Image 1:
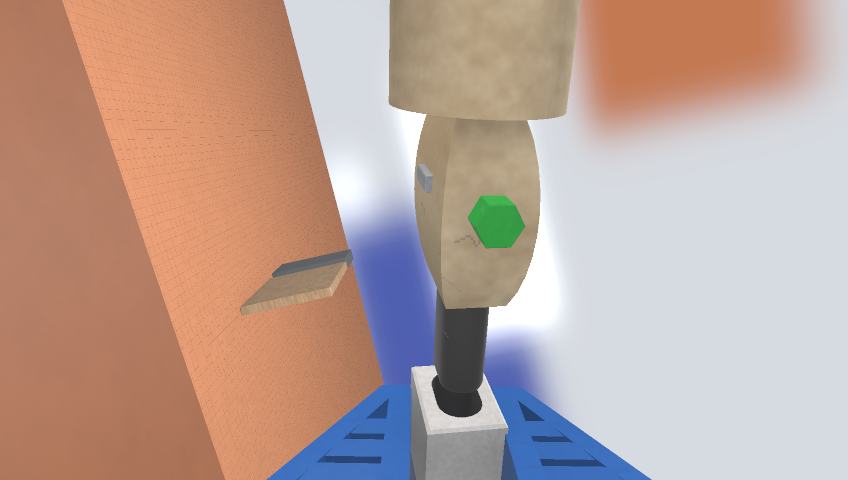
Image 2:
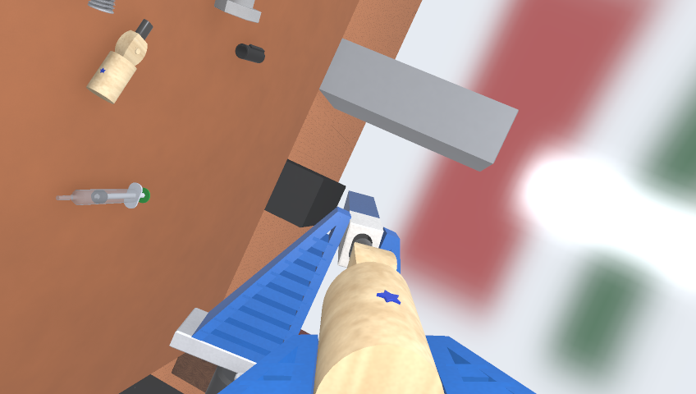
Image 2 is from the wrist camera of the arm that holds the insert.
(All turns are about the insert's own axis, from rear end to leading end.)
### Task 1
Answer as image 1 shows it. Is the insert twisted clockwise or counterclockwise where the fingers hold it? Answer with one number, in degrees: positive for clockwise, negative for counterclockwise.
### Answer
15

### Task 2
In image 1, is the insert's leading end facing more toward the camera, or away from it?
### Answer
away
